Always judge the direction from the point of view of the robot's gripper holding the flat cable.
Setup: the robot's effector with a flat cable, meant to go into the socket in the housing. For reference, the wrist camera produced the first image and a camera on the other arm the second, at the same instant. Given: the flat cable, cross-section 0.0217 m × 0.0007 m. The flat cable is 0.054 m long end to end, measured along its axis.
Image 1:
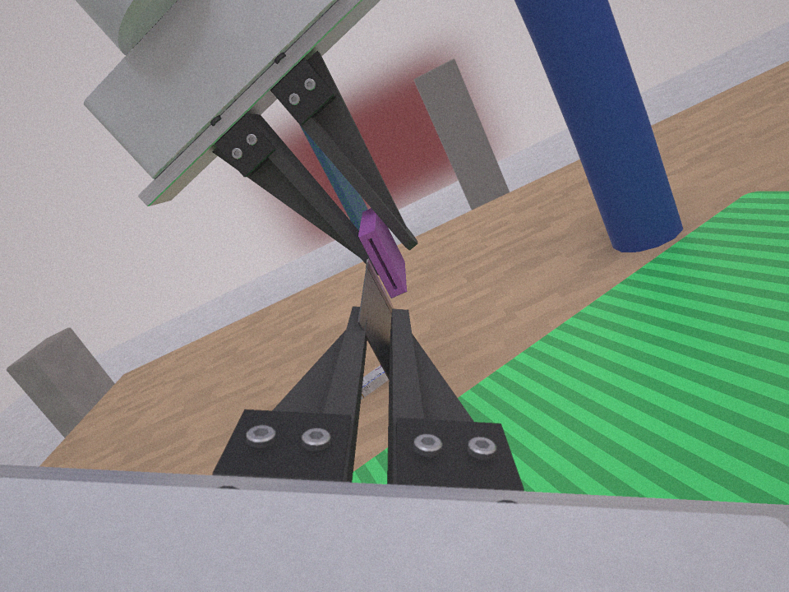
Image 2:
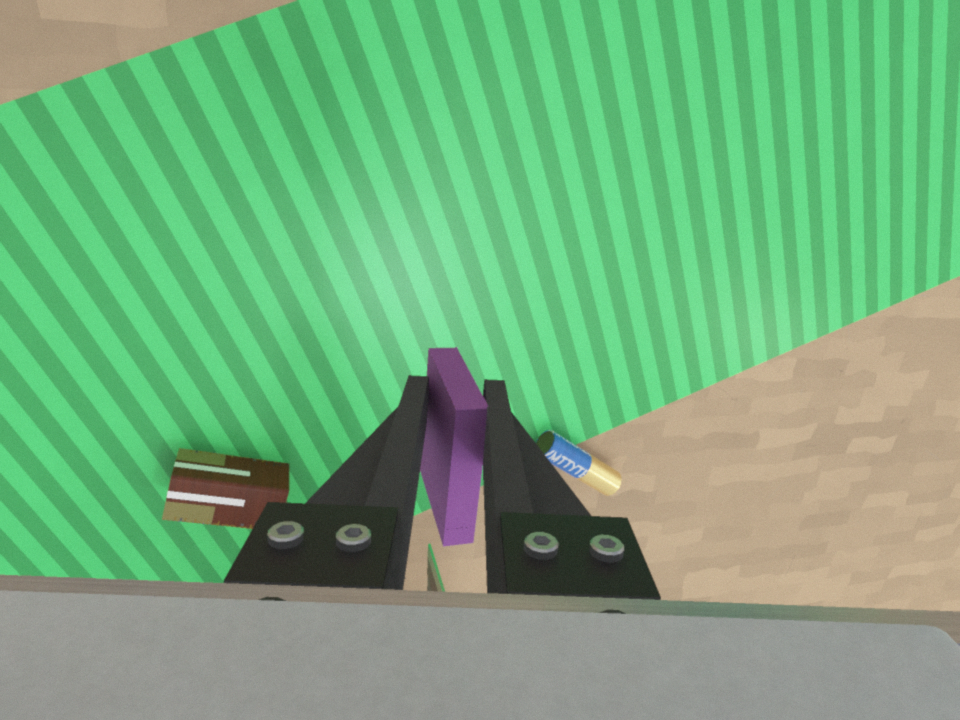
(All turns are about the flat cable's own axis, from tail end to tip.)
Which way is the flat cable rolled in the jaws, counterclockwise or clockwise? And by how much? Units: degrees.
Counterclockwise, 29.4 degrees
